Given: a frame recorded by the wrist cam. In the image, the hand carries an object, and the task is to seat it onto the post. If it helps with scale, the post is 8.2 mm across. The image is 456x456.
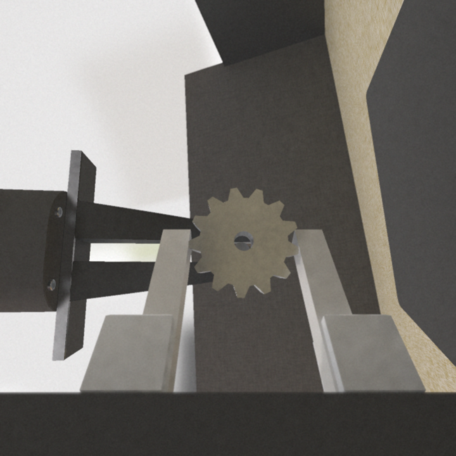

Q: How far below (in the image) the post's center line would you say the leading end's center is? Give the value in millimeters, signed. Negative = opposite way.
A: -2
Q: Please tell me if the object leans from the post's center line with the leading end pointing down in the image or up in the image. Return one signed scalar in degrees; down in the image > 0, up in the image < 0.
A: -0.2
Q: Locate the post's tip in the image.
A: [241, 250]
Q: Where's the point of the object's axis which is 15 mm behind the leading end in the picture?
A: [243, 241]
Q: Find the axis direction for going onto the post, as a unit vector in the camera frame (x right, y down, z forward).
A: [-0.06, 0.16, 0.99]
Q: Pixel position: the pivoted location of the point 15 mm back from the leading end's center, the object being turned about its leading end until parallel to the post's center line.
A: [245, 240]
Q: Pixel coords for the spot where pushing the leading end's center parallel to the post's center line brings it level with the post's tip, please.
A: [241, 245]
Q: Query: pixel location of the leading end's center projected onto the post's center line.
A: [242, 249]
